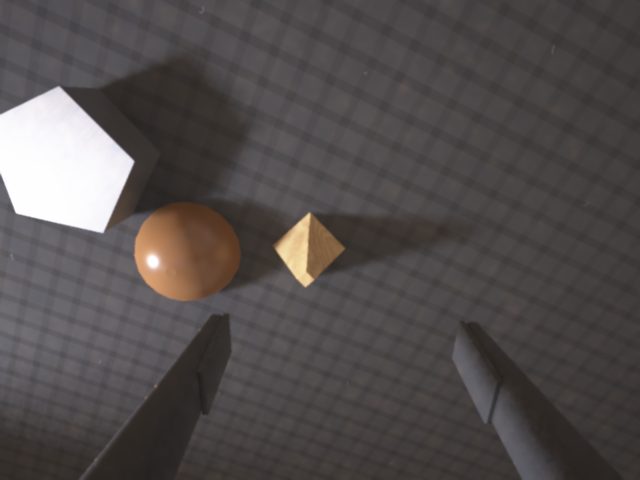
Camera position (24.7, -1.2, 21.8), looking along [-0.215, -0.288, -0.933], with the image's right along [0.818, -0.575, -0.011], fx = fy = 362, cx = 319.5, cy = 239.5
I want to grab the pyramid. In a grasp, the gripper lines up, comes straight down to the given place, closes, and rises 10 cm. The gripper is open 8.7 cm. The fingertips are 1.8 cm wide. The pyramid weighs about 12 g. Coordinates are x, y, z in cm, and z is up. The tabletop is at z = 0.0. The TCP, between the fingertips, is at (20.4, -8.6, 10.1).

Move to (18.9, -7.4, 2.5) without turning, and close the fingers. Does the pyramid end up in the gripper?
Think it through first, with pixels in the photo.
Open fingertips: (229, 253) and (379, 257)
Their height above the table: 2.5 cm
Way in: clear.
The fingers overlap it by 2.1 cm from their tips.
Width at the pads: 2.5 cm
Once gripped, the pads press on it about 25° from head-on.
Weight: about 12 g
Center of mass: (308, 255), 0.3 cm horizontally from the middle of where it's gripped
The pads can hold that.
Answer: Yes.
